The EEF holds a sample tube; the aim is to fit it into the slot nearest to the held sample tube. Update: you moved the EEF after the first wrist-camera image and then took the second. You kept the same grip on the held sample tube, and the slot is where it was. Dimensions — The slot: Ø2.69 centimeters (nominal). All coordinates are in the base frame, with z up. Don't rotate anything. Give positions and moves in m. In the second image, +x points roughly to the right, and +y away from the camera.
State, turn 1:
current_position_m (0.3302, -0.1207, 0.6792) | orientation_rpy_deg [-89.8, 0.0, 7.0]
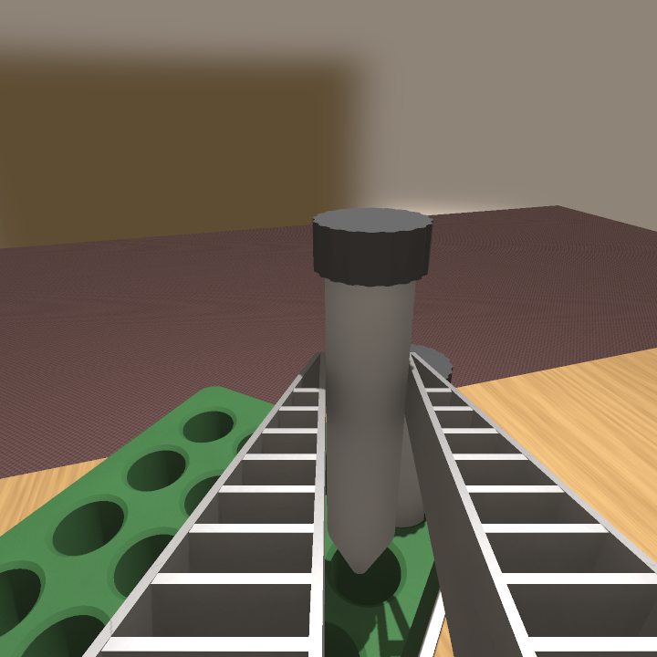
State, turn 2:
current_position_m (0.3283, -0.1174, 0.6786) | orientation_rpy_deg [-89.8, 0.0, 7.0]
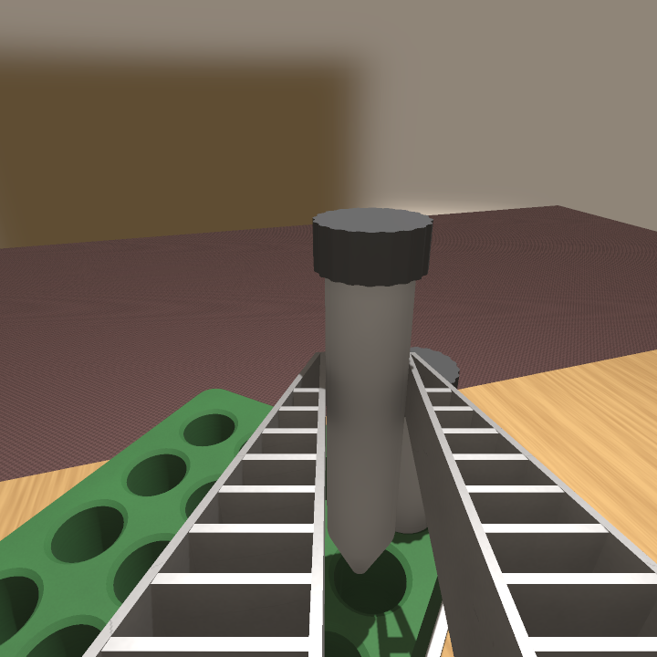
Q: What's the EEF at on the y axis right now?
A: -0.1174
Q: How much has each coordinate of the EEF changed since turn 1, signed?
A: (-0.0019, 0.0033, -0.0006)
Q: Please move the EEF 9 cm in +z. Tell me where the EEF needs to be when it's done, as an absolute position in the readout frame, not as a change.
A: (0.3283, -0.1174, 0.7686)
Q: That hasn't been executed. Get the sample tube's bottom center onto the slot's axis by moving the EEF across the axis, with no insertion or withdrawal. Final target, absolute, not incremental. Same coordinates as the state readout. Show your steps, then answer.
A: Now at (0.3283, -0.1174, 0.6786)
Move by (0.0041, 0.0005, 0.0000)
x: 0.3283 + 0.0041 = 0.3324
y: -0.1174 + 0.0005 = -0.1169
z: 0.6786 + 0.0000 = 0.6786
Answer: (0.3324, -0.1169, 0.6786)
